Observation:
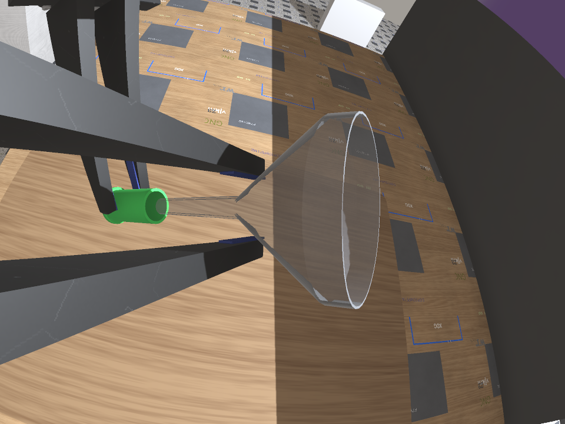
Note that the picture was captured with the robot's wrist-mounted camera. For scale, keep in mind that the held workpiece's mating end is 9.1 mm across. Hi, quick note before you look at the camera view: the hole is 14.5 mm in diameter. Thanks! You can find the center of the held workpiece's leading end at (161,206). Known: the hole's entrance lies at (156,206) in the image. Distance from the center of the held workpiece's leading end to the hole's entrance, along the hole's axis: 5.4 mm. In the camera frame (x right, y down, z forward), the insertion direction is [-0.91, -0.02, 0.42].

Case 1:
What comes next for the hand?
It's lined up and straight, so slide it straight in.
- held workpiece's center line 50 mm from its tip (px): (253,207)
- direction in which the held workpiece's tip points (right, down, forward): [-0.90, -0.02, 0.43]
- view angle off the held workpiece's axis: 43°
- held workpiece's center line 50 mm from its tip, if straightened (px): (253,207)
